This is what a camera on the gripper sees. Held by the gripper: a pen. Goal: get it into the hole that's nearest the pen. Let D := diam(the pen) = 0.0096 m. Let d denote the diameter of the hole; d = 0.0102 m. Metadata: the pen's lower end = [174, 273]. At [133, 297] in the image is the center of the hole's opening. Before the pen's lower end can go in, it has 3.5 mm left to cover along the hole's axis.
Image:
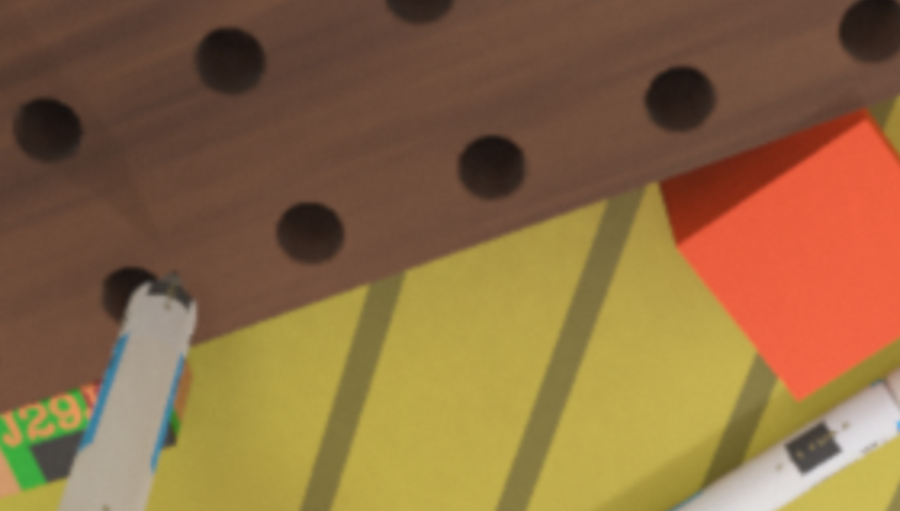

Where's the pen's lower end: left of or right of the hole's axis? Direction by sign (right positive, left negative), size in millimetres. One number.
4.7
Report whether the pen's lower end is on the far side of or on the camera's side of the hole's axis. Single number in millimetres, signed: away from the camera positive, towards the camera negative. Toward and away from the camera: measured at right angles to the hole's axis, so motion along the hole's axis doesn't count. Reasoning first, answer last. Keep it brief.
Leading end at [174, 273], hole at [133, 297]
Gap along the axis ≈ 3.5 mm
Pushed straight in, it lands at [177, 263]
Its miss has a component of 45.9 px towards the camera
Scale that way ≈ 5.9 px/mm
Offset = 45.9 / 5.9 = 7.8 mm
Answer: -7.8
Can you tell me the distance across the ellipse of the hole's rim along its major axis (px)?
68
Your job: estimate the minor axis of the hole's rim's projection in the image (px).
59
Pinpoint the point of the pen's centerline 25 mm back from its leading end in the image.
[149, 354]
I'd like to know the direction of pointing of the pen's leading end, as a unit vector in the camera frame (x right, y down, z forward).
[0.00, -0.42, 0.91]
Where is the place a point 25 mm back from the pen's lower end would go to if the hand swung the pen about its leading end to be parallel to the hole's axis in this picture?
[150, 353]
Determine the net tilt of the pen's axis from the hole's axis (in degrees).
0
